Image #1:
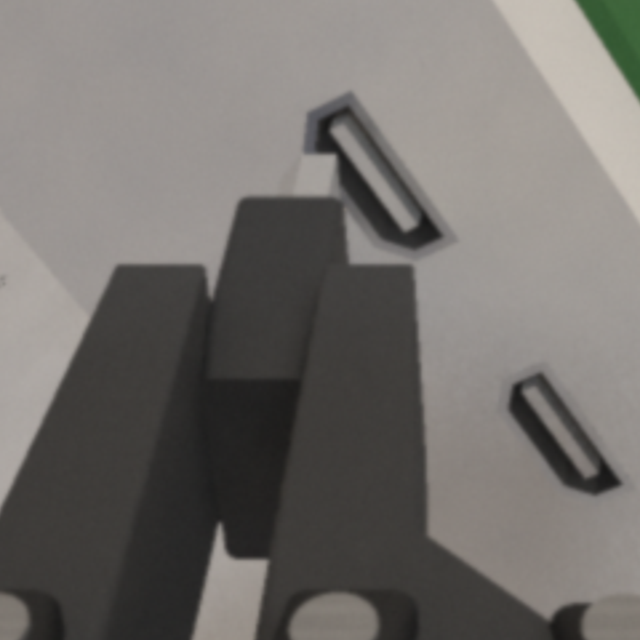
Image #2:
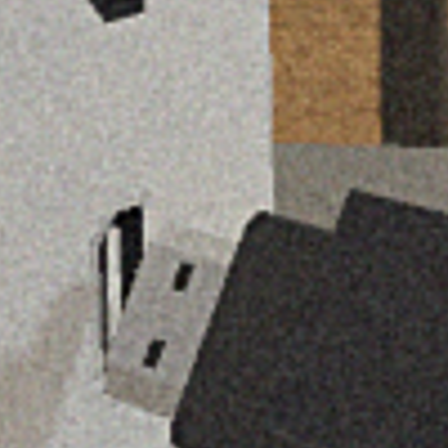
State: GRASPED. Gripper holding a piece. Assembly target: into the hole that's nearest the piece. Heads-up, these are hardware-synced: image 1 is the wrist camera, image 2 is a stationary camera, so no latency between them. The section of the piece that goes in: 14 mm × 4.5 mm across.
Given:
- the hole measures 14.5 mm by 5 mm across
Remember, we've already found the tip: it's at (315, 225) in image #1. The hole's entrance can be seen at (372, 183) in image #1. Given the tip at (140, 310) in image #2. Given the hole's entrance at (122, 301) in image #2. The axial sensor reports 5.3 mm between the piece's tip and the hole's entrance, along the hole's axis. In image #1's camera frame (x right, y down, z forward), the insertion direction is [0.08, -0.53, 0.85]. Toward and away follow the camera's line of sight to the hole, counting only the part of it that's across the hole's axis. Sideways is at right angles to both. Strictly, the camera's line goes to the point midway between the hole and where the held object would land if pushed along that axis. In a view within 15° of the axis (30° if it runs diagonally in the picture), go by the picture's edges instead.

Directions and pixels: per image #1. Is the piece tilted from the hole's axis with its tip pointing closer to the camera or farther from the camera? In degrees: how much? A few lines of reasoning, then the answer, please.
If it were straight, the piece would be seen about 35° from end-on
It's seen about 36° from end-on
Its back end leans 36 - 35 = 1° farther from the camera, so its tip points closer to the camera
So: closer, 1°

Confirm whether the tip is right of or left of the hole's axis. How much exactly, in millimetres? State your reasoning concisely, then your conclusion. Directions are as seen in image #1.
Tip at (315, 225), hole at (372, 183)
Gap along the axis ≈ 5.3 mm
Pushed straight in, it lands at (328, 191)
Its miss has a component of 39.5 px left
Scale that way ≈ 12.1 px/mm
Offset = 39.5 / 12.1 = 3.3 mm
So: left, 3.3 mm

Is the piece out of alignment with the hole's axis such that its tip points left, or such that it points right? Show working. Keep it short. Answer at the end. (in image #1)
Tip at (315, 225)
20 mm back along its center line: (282, 386)
If it were straight, that would be at (258, 376)
The difference has a component of 25.5 px right
At about 13.97 px/mm, that's 25.5 / 13.97 = 1.8 mm
Its back end leans asin(1.8 / 20) = 5° that way, so its tip points left
So: left

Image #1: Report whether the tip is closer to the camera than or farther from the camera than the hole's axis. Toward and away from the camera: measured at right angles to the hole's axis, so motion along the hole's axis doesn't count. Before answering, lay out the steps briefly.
Image #1: tip at (315, 225), hole at (372, 183)
Image #2: tip at (140, 310), hole at (122, 301)
Let g be the gap along the axis, d the offset away from image #1's camera, and s the offset to the right in image #1
s ≈ -3.3 mm
In image #1 it looks 4.7 mm out along the axis: 0.55 g + 0.83 d + 0.02 s = 4.7
In image #2 it looks 1.5 mm out along the axis: 0.76 g - 0.31 d + 0.57 s = 1.5
Solving: g = 5.3 mm, d = 2.2 mm
So: farther

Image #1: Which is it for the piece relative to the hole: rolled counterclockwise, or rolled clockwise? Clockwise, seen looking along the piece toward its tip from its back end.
clockwise
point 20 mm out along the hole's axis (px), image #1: (324, 325)
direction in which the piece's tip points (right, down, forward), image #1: [0.00, -0.56, 0.83]
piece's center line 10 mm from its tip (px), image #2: (244, 341)
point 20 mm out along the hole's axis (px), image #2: (321, 347)
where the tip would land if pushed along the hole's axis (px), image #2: (88, 298)

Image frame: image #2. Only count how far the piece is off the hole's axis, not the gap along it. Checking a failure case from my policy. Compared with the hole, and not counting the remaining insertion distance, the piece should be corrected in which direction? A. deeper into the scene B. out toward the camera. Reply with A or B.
A

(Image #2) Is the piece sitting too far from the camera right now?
No
